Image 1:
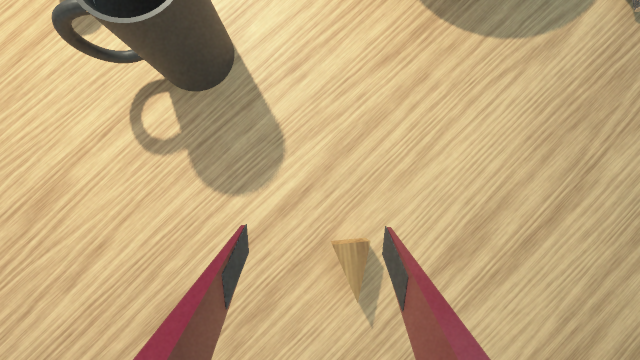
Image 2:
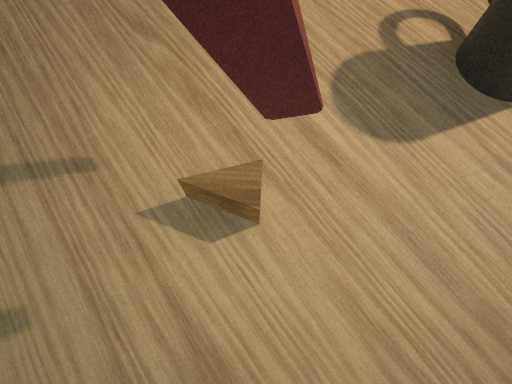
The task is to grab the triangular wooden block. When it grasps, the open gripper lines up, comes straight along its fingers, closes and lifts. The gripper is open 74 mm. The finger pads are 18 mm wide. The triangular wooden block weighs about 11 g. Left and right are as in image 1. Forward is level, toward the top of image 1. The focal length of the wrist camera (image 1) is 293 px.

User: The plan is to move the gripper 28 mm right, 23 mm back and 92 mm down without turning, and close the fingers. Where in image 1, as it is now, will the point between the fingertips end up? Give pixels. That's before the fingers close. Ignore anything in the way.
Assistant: (348, 254)

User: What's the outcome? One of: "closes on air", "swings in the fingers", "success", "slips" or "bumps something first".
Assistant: success
